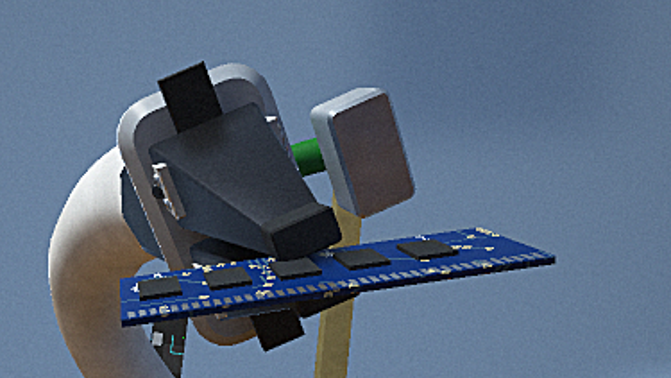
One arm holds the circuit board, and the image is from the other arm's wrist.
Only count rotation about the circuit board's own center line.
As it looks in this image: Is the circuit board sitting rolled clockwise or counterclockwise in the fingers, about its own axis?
clockwise
